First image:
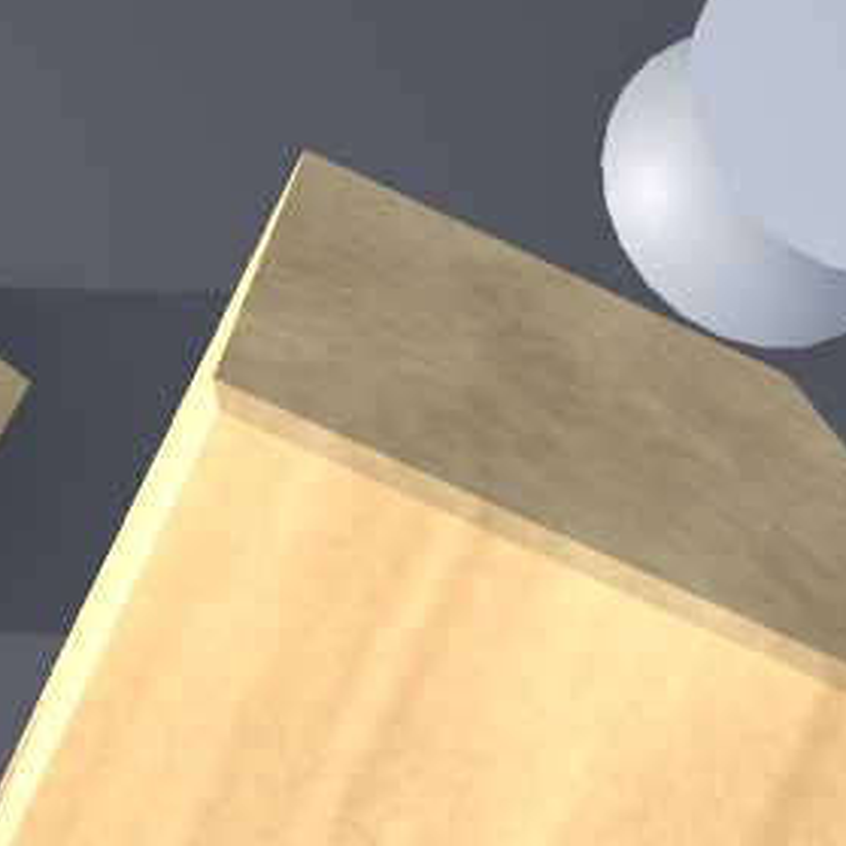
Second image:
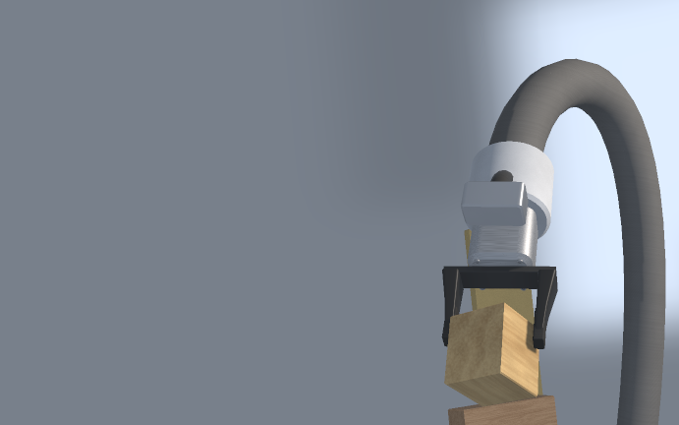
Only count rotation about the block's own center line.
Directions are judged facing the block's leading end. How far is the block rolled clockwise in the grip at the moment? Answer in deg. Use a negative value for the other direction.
-27
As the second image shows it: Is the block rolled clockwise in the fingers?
No
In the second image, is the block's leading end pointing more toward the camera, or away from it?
Toward
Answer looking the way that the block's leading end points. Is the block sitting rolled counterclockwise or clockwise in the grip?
Clockwise
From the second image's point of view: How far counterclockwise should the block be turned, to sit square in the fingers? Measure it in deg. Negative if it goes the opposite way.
-27
